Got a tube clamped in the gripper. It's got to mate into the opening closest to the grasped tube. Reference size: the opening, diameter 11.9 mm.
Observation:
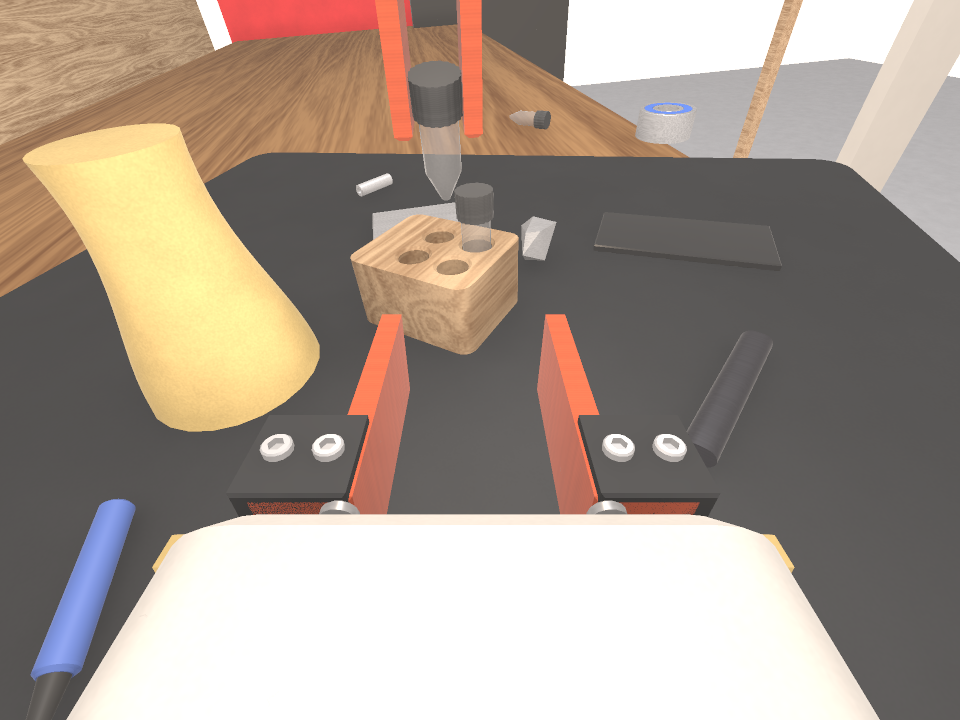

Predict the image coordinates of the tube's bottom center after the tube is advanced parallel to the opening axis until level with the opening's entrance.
[452, 264]
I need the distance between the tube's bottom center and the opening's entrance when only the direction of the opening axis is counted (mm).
24.8 mm
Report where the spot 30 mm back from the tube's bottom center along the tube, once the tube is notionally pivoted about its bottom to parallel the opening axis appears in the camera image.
[435, 92]
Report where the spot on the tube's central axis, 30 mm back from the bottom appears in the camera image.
[436, 103]
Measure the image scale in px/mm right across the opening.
2.7
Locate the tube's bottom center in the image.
[446, 197]
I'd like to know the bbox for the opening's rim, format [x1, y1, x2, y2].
[436, 256, 468, 273]
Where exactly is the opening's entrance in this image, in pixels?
[452, 264]
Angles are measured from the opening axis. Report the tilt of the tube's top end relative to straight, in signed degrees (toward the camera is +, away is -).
+15.6°
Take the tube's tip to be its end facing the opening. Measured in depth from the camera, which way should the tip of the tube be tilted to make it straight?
Toward the camera
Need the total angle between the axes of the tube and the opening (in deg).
15.6°
